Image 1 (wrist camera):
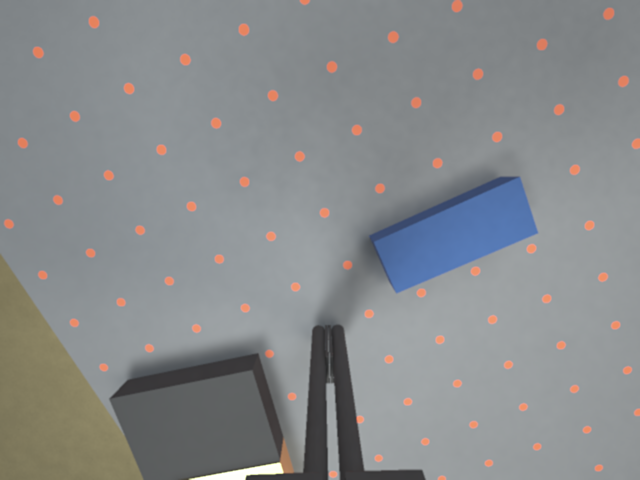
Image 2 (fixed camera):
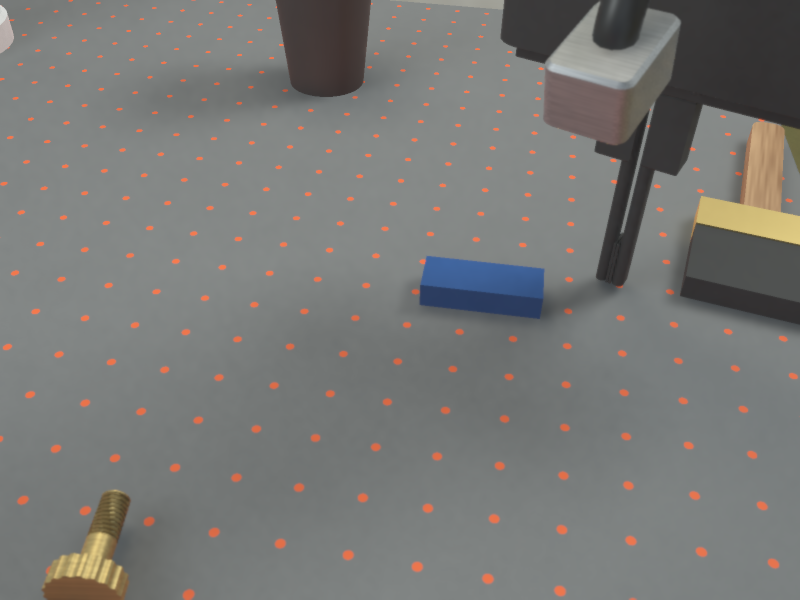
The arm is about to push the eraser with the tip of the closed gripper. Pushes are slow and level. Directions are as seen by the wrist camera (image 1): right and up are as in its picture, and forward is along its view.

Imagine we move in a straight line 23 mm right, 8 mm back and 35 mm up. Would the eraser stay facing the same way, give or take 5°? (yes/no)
no

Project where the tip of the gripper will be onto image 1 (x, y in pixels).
(386, 253)

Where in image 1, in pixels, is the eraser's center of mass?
(448, 234)

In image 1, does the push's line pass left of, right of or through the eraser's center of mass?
Left of it

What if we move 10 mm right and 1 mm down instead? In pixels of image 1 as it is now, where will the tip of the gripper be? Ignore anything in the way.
(352, 339)

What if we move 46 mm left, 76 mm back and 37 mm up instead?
(62, 258)

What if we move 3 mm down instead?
(328, 343)

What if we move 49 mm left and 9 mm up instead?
(211, 314)
